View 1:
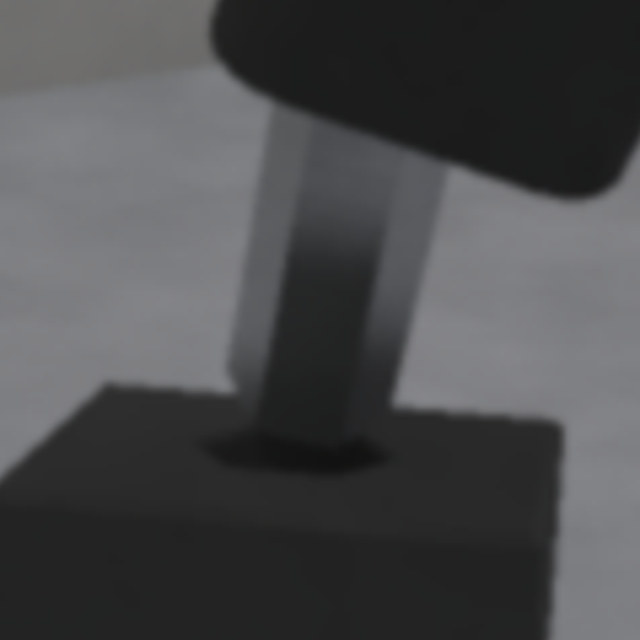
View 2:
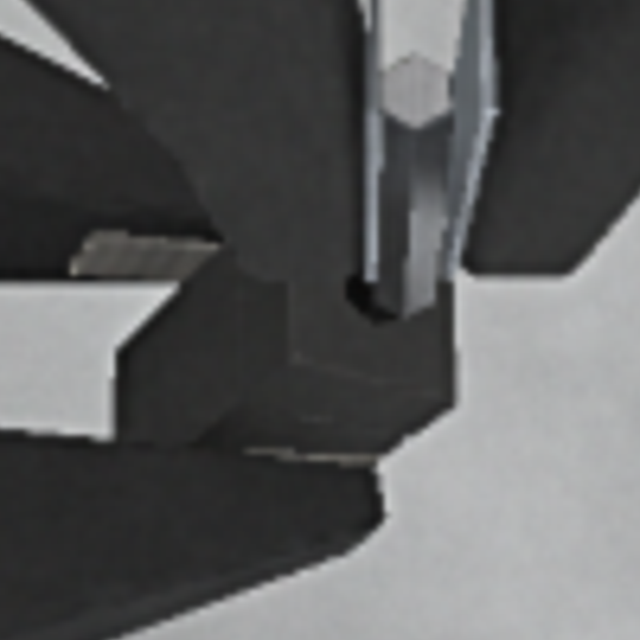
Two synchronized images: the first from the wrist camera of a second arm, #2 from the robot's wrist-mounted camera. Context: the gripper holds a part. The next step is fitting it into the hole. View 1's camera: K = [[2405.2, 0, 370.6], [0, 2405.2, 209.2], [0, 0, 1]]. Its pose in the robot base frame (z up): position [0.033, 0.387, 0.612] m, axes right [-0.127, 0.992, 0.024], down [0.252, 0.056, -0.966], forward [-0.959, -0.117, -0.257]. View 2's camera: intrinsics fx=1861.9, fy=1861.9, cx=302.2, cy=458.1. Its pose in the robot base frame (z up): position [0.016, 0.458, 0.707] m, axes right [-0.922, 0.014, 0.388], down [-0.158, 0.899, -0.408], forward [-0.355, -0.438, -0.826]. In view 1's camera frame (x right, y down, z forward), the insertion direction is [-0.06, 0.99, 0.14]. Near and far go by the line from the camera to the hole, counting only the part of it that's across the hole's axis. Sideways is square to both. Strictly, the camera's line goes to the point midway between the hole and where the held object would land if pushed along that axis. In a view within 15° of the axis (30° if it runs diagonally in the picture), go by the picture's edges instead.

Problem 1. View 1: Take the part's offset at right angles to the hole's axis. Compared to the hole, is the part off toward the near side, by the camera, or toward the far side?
Toward the far side, 2 mm.
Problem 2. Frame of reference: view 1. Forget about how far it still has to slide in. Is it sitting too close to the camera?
No
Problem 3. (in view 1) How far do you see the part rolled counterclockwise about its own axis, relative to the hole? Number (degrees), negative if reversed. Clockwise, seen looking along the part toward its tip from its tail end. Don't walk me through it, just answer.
1.8
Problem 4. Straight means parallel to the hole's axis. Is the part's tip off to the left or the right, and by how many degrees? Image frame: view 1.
The left, 6.1°
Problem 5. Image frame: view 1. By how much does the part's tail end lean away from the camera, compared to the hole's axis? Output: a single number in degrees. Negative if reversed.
-32.7
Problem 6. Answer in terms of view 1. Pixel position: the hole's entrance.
(296, 449)
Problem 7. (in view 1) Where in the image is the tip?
(307, 394)
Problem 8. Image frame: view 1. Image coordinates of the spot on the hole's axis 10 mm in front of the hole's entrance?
(311, 161)
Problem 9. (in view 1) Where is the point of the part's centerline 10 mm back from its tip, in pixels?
(351, 179)
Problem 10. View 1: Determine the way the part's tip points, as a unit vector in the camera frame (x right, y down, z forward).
[-0.16, 0.75, 0.65]
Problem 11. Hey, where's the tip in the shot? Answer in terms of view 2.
(403, 287)
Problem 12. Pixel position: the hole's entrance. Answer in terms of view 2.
(375, 289)
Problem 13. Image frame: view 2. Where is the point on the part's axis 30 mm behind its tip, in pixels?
(412, 140)
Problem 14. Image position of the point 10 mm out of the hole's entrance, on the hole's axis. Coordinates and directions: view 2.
(439, 235)
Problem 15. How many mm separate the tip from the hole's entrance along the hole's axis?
2 mm
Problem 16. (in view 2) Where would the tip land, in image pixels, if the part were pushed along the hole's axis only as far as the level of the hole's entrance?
(394, 295)
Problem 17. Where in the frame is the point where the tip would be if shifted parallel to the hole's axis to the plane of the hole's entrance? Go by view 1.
(305, 437)
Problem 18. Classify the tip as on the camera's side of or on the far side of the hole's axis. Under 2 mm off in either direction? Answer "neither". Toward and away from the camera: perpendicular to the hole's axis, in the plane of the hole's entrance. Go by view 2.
neither
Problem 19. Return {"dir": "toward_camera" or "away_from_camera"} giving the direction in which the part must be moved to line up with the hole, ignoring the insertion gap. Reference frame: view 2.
{"dir": "toward_camera"}
